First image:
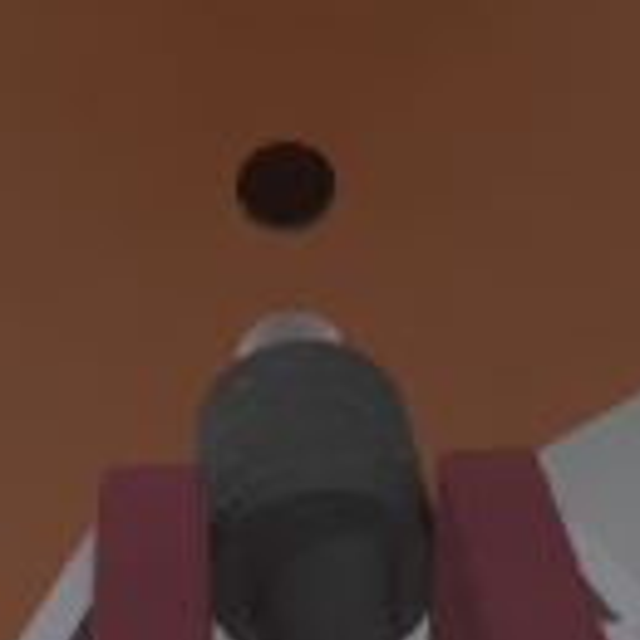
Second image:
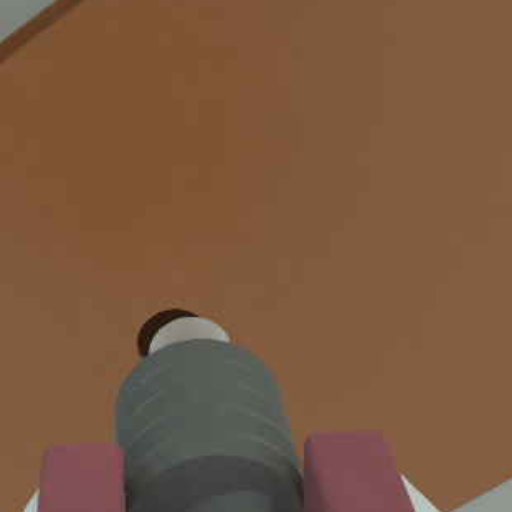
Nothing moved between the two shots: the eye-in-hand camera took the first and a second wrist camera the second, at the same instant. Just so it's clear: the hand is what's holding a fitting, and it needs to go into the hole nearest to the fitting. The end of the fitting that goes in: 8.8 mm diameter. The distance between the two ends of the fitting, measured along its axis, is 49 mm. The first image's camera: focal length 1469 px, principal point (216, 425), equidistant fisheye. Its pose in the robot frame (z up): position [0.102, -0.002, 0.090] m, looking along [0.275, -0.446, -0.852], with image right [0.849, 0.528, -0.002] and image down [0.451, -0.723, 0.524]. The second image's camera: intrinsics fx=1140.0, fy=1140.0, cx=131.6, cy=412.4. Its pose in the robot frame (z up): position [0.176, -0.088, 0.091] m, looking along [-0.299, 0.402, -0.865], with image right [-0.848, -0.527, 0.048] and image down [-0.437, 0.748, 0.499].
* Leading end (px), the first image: (291, 356)
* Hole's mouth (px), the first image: (286, 187)
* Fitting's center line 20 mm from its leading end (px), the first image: (310, 489)
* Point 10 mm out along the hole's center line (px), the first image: (290, 232)
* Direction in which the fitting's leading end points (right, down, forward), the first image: [-0.02, -0.51, 0.86]
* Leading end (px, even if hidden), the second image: (190, 352)
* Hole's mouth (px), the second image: (174, 343)
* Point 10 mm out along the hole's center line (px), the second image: (181, 381)
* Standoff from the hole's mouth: 17.9 mm
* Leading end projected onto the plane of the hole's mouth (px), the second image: (176, 284)
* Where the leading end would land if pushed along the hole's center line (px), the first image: (283, 264)

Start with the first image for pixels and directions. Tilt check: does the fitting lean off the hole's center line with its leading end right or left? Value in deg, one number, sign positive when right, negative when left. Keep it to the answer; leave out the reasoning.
-2

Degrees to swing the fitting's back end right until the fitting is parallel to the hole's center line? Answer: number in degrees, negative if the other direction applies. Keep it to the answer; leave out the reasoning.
-2

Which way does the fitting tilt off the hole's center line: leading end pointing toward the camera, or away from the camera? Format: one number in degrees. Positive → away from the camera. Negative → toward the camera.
1

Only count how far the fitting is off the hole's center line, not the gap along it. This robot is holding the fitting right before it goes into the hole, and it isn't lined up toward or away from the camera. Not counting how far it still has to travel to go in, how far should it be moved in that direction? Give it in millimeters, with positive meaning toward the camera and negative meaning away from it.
+7.7 mm

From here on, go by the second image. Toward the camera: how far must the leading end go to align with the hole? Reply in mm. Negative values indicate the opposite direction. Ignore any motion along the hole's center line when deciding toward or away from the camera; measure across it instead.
-7.6
